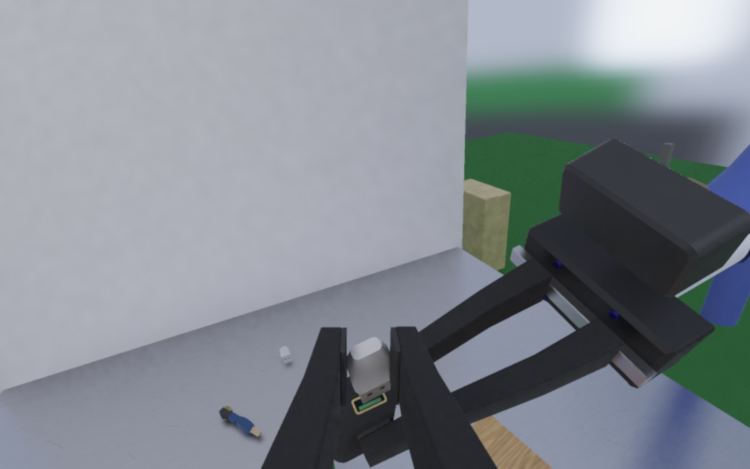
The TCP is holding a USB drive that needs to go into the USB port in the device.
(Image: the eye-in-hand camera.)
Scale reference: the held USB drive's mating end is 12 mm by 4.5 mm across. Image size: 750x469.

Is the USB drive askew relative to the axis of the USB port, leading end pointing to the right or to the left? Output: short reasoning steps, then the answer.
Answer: Leading end at (374, 391)
30 mm back along its center line: (367, 356)
If it were straight, that would be at (378, 351)
The difference has a component of 10.1 px to the left
At about 3.03 px/mm, that's 10.1 / 3.03 = 3.3 mm
Its rear end leans asin(3.3 / 30) = 6° that way, so its leading end points to the right
Answer: right

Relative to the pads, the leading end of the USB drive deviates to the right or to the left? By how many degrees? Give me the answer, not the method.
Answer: right, 7 degrees

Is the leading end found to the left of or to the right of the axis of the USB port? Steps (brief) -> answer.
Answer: Leading end at (374, 391), USB port at (369, 400)
Gap along the axis ≈ 10.5 mm
Pushed straight in, it lands at (373, 402)
Its miss has a component of 4.6 px to the right
Scale that way ≈ 2.45 px/mm
Offset = 4.6 / 2.45 = 1.9 mm
Answer: right

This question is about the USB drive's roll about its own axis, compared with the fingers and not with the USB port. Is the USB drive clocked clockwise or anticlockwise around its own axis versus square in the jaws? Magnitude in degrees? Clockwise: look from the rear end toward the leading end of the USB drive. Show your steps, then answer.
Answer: Across its leading end, its midline runs from (360, 398) to (388, 384)
Square in the fingers, that would run from (359, 392) to (390, 390)
So it's rolled about 24° anticlockwise
Answer: anticlockwise, 24 degrees

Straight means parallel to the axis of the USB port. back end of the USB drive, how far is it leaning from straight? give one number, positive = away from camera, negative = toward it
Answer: -3°

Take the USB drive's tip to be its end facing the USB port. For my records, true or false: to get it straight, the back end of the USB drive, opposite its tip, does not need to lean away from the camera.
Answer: False

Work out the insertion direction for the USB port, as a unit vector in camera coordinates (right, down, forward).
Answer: [-0.04, 0.73, 0.68]

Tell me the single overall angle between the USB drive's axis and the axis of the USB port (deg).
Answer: 7 degrees
